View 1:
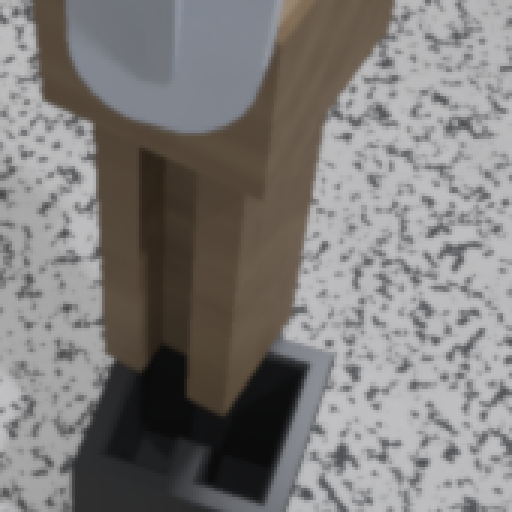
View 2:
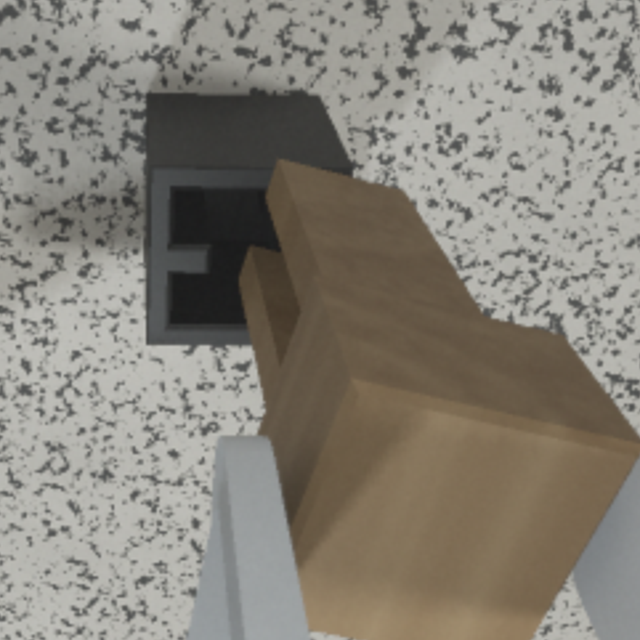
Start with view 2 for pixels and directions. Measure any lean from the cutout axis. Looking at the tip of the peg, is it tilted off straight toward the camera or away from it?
Away
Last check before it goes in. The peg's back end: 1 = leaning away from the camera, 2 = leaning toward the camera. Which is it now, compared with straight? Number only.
2
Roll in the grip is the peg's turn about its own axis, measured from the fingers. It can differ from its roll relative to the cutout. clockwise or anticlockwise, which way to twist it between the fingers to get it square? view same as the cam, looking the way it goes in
anticlockwise
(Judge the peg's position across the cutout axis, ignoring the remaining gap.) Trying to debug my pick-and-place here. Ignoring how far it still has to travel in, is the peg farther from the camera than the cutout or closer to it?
Closer
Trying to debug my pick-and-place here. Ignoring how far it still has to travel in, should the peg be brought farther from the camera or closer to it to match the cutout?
Farther
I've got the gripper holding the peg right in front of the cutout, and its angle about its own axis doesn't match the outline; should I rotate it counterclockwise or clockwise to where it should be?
Rotate it 13.5° counterclockwise.
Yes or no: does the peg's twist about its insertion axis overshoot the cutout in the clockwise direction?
Yes
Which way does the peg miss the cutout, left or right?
right
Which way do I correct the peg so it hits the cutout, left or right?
left
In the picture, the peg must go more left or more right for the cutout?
More left
